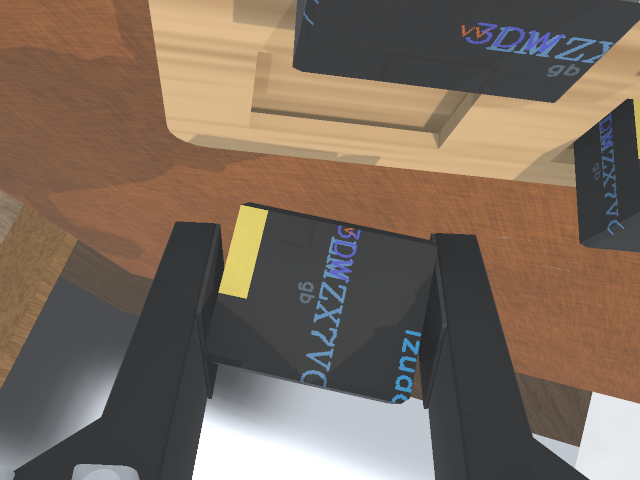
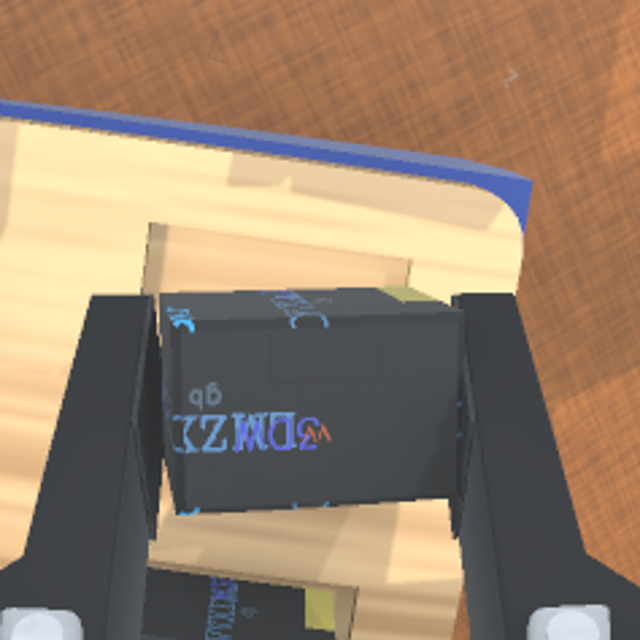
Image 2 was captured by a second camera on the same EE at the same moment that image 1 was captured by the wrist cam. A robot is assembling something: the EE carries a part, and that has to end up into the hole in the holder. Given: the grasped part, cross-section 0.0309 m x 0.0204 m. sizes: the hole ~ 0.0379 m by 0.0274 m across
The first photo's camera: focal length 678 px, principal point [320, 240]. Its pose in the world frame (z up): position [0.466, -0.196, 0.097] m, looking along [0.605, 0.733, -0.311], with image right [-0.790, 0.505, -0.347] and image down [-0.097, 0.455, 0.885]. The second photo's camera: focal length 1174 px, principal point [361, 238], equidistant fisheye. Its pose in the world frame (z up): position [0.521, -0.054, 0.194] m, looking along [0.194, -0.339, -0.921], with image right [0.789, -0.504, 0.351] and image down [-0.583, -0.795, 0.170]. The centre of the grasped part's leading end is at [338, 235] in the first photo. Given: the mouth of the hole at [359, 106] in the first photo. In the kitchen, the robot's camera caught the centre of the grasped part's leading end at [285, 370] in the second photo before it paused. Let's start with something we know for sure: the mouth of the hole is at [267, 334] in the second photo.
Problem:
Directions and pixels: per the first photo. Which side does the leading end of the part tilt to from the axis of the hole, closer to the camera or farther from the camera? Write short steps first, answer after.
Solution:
If it were straight, the part would be seen about 73° from end-on
It's seen about 76° from end-on
Its back end leans 76 - 73 = 3° farther from the camera, so its leading end points closer to the camera
Answer: closer

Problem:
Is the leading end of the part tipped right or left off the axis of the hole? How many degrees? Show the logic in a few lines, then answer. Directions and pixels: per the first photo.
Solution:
Leading end at [338, 235]
20 mm back along its center line: [312, 352]
If it were straight, that would be at [332, 354]
The difference has a component of 20.4 px left
At about 6.21 px/mm, that's 20.4 / 6.21 = 3.3 mm
Its back end leans asin(3.3 / 20) = 9° that way, so its leading end points right
Answer: right, 9°

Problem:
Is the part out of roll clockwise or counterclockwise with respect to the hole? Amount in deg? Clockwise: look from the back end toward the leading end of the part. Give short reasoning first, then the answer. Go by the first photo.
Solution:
Across its leading end, its midline runs from [254, 217] to [422, 253]
Matched to the hole, that would run from [254, 214] to [420, 255]
So it's rolled about 8° counterclockwise
Answer: counterclockwise, 8°
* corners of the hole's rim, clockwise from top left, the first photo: [257, 51], [491, 81], [438, 149], [248, 127]
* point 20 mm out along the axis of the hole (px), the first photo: [355, 213]
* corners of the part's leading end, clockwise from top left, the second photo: [166, 299], [398, 293], [398, 436], [170, 447]
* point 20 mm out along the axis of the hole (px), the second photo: [264, 368]
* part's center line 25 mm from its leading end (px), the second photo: [323, 415]
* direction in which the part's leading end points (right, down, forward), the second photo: [-0.22, -0.08, 0.97]
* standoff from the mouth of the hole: 23.8 mm
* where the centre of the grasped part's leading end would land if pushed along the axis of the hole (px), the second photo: [286, 330]
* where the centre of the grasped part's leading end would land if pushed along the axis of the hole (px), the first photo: [344, 107]

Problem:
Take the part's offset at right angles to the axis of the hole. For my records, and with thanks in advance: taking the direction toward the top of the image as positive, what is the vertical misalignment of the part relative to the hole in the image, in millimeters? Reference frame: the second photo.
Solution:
+0.6 mm

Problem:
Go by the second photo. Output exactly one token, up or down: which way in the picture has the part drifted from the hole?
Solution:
up
